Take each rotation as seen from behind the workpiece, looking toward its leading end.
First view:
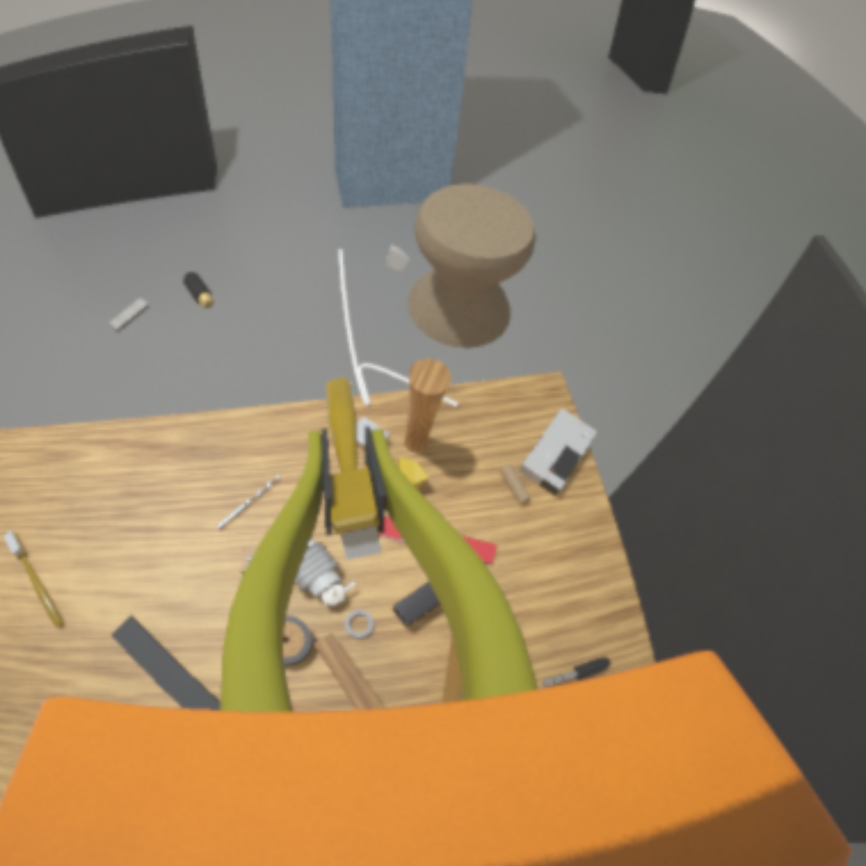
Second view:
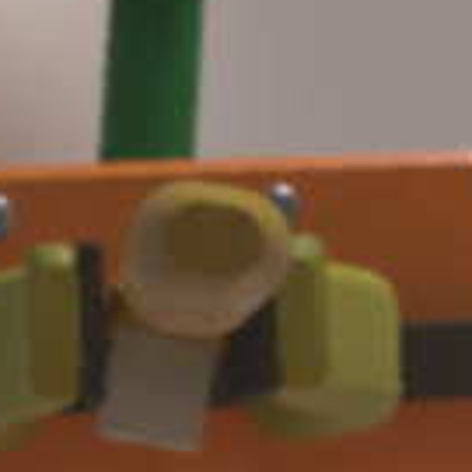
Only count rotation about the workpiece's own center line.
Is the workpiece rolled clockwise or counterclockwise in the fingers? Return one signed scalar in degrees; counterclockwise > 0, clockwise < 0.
+12
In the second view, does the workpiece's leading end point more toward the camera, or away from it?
Toward
